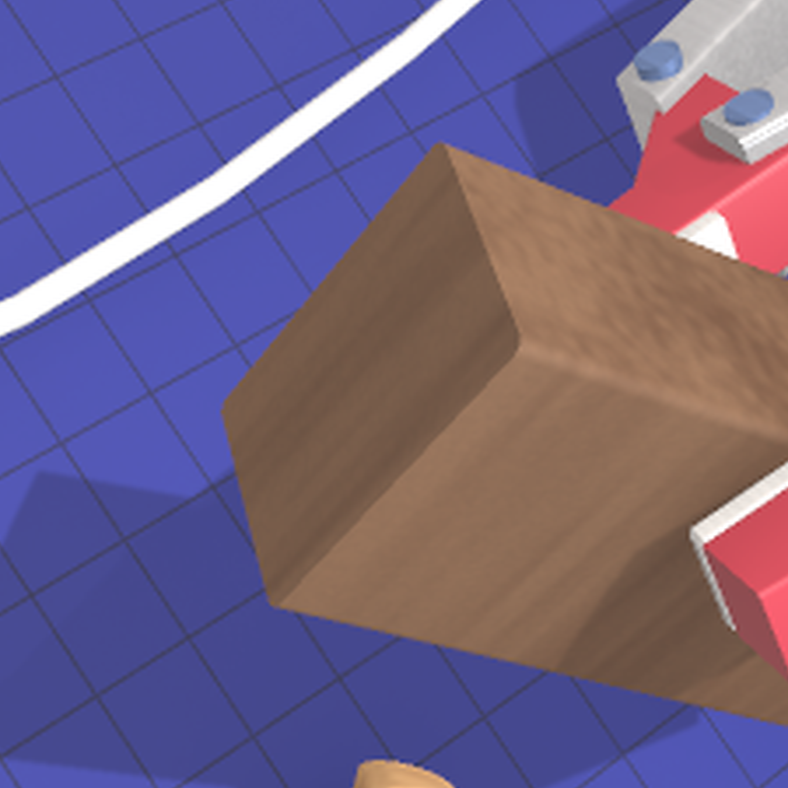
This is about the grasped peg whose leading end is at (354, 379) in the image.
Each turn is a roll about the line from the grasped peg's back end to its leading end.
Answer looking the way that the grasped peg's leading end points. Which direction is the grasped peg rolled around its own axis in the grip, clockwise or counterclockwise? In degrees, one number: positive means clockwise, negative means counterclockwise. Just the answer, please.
-21
